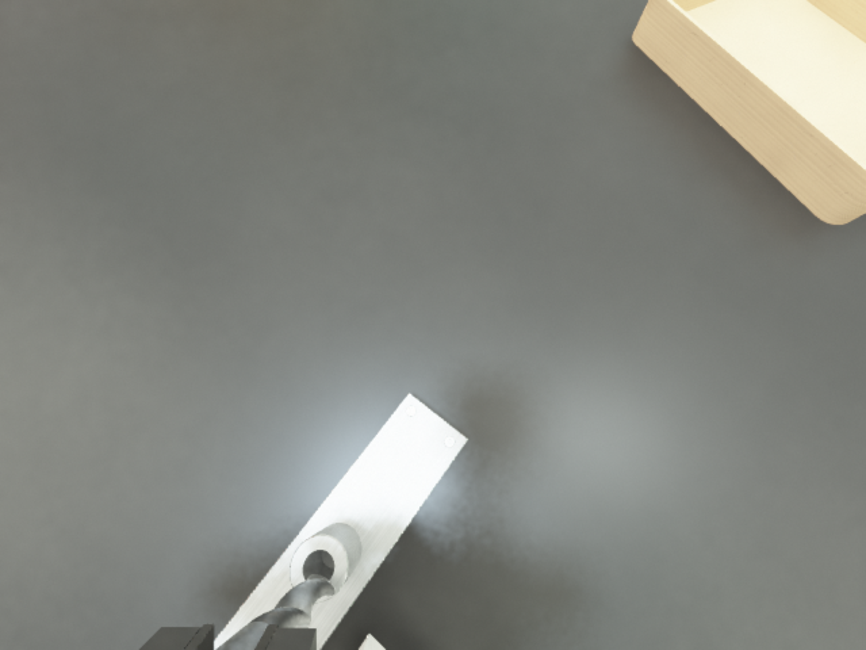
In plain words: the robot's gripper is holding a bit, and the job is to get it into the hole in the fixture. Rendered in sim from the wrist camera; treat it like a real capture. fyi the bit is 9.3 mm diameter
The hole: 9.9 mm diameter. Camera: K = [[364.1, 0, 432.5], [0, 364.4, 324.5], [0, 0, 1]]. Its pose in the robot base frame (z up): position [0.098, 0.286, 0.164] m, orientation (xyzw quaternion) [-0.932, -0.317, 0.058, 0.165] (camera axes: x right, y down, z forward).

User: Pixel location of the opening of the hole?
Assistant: [318, 568]

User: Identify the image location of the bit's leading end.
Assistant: [321, 585]

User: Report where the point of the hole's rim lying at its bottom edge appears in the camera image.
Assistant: [316, 587]

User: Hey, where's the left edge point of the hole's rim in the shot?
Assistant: [302, 568]

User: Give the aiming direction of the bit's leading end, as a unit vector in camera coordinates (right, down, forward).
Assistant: [0.00, 0.38, 0.92]

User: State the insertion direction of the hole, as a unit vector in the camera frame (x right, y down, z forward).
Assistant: [0.00, 0.34, 0.94]

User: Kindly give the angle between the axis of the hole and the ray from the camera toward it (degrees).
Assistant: 20°

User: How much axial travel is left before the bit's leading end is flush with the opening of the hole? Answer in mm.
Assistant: 1.7 mm

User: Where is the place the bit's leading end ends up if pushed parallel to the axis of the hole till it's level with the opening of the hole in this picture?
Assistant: [323, 583]

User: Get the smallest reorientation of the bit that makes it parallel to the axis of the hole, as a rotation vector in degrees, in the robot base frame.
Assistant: [2, 1, 0]

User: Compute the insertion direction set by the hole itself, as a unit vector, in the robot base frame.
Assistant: [0.00, 0.00, -1.00]

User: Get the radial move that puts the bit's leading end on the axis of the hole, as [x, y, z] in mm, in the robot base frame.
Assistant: [-3.9, 2.0, 0.0]

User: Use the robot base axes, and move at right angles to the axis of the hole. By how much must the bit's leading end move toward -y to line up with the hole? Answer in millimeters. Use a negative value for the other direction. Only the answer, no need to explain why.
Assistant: -2.0

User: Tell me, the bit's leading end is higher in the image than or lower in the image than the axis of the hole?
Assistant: lower

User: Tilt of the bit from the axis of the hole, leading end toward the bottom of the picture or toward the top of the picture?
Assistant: down
